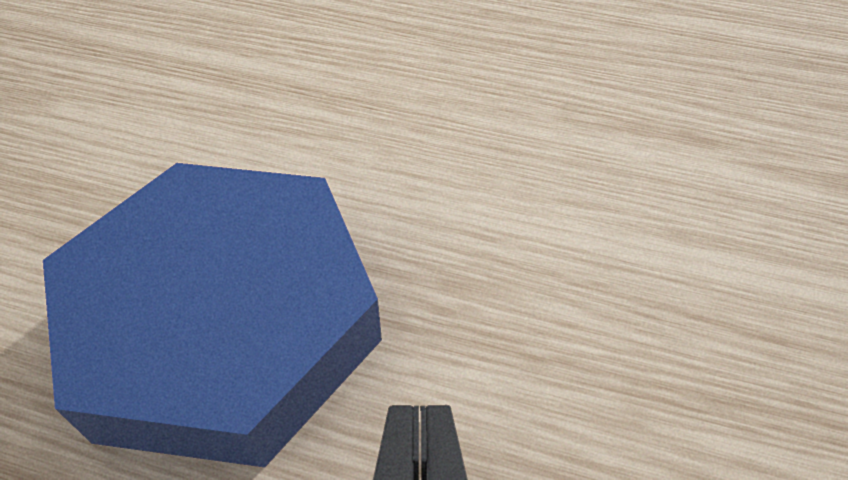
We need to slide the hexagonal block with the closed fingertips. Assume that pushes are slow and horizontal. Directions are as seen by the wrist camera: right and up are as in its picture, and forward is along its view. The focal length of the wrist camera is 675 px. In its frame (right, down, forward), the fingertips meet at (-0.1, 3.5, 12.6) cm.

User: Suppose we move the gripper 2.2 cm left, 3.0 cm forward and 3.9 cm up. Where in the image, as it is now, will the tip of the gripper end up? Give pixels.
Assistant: (327, 222)

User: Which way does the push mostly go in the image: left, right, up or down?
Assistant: up

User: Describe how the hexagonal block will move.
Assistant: It slides, and turns counterclockwise by about 40° (seen from above).
